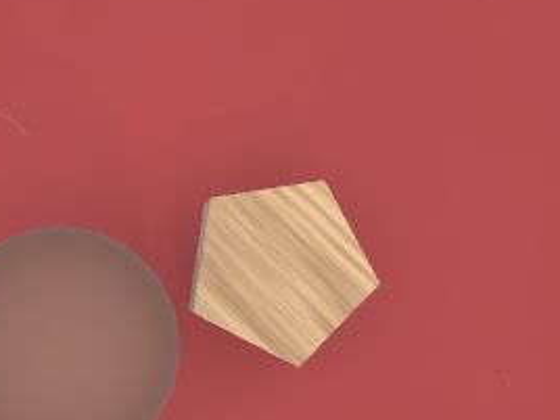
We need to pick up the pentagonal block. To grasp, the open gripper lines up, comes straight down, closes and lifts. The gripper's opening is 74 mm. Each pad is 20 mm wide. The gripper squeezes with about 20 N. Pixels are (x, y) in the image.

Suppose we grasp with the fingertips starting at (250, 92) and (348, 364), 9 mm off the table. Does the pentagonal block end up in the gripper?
Yes.
